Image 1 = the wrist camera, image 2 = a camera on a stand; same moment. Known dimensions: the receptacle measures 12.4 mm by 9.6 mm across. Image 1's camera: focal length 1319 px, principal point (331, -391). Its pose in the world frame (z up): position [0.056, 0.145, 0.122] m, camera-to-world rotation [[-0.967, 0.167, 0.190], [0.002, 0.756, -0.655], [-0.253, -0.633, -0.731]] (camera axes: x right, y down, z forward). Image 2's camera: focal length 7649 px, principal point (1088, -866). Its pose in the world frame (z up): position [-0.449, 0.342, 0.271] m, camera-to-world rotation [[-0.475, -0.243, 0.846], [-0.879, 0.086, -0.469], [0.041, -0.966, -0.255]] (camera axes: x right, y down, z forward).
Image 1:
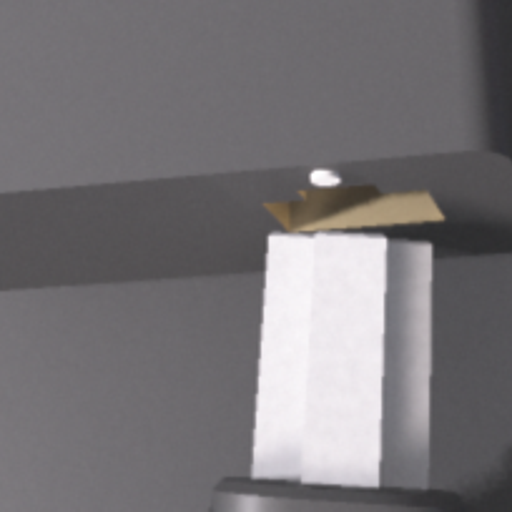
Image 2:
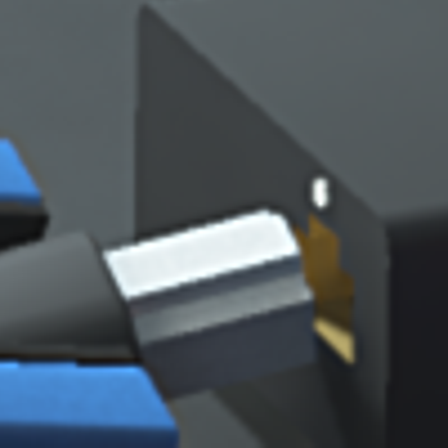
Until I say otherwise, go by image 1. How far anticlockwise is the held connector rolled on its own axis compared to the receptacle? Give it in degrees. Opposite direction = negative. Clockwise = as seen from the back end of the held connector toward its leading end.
-15
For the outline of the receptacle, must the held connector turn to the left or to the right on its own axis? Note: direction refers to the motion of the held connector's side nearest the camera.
Left
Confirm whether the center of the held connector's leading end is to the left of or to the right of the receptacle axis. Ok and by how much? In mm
0.4 mm left
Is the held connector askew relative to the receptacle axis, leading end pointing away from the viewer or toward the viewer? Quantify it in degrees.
9° toward
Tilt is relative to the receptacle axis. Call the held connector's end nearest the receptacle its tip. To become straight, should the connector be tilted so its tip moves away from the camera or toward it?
It should be tilted so its tip moves away from the camera.
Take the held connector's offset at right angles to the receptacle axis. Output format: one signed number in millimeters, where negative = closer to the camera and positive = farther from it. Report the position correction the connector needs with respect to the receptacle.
0.9
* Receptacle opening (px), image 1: (355, 211)
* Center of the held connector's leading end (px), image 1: (350, 241)
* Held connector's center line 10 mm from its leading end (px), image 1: (343, 399)
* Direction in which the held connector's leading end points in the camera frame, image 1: [0.05, -0.85, 0.52]
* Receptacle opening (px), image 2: (322, 292)
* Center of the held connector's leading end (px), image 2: (294, 285)
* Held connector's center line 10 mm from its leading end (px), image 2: (176, 316)
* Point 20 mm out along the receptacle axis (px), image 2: (89, 332)
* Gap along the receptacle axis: 2.4 mm
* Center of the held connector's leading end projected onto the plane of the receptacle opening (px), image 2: (321, 280)
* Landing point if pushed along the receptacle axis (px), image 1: (349, 208)
